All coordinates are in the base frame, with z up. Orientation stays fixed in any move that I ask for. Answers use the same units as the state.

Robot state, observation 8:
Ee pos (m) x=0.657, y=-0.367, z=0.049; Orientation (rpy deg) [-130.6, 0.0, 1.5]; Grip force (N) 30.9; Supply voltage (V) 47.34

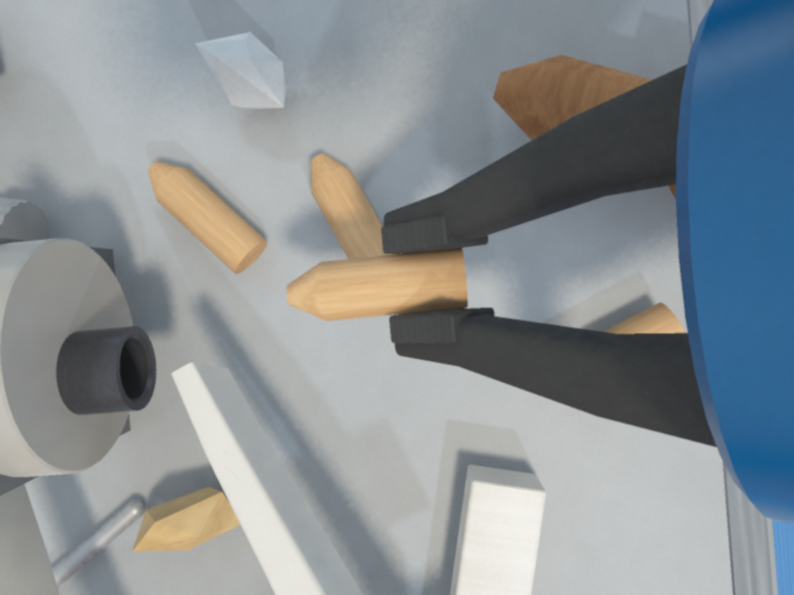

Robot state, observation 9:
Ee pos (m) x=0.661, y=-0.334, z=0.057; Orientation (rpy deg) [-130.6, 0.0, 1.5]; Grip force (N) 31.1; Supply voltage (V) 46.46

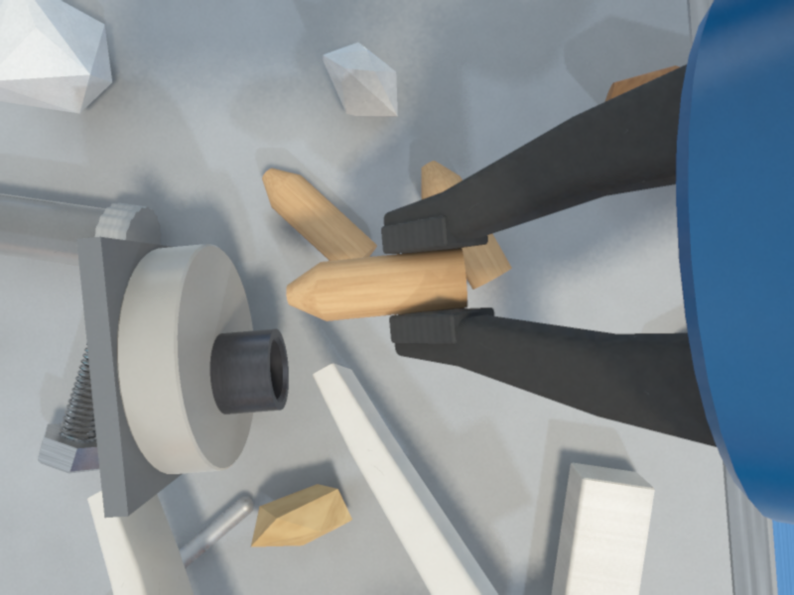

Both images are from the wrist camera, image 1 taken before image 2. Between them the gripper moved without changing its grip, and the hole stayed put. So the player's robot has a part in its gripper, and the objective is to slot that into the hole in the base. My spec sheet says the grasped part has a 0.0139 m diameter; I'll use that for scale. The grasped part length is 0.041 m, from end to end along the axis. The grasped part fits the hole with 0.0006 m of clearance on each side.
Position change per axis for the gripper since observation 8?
x=0.004, y=0.033, z=0.008
